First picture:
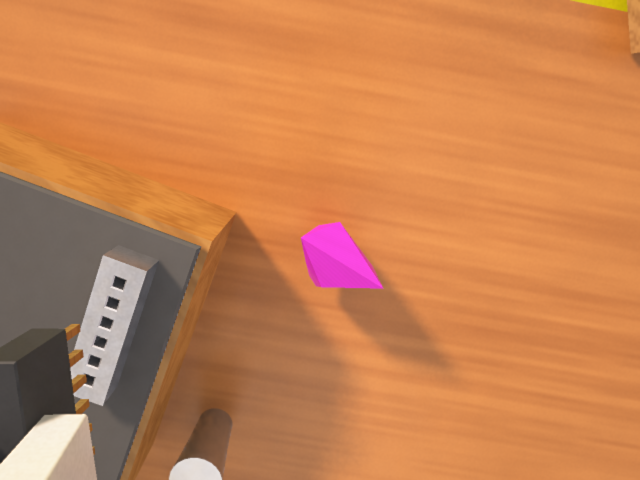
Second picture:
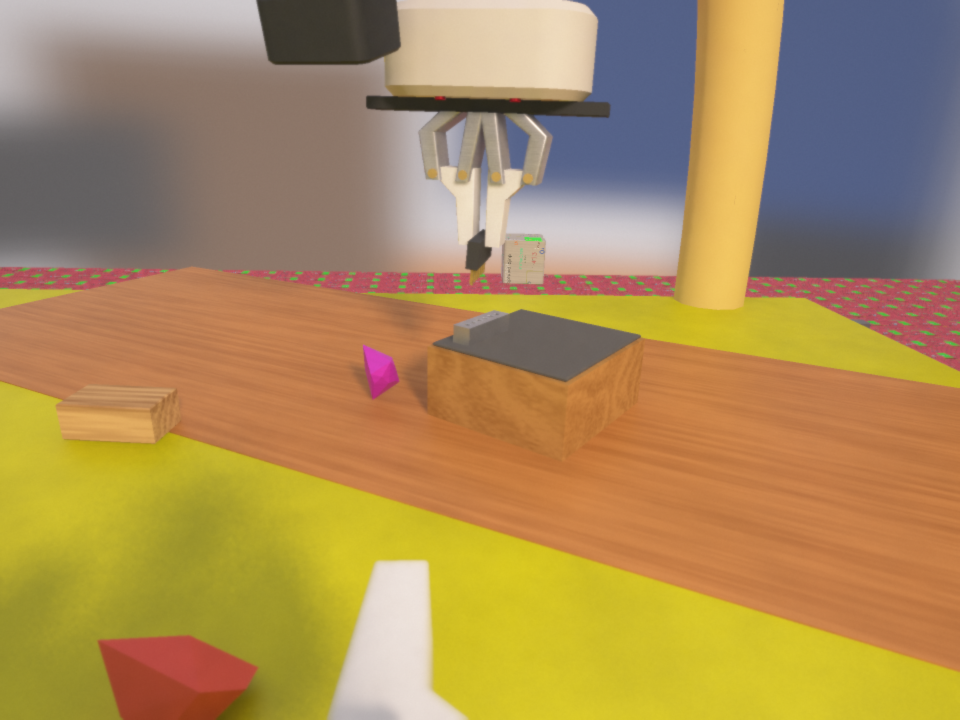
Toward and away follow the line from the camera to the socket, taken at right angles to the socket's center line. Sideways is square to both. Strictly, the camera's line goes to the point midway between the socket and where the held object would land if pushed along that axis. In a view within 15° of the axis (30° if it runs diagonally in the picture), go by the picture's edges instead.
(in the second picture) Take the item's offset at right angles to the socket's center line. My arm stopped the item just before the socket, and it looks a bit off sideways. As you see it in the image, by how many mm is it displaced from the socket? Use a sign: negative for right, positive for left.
+3 mm
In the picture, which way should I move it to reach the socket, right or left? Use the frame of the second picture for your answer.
right
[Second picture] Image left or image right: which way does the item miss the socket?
Image left
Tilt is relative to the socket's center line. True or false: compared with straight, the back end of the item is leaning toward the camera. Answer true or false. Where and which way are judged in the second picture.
true
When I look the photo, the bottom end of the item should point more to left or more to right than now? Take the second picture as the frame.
right
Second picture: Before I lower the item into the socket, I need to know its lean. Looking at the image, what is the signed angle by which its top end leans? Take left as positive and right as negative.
-4°
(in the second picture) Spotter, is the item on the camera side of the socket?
No
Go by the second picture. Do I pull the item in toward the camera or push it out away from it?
Pull it in toward the camera, 4 mm.
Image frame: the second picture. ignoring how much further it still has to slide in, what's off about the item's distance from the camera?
it's too far
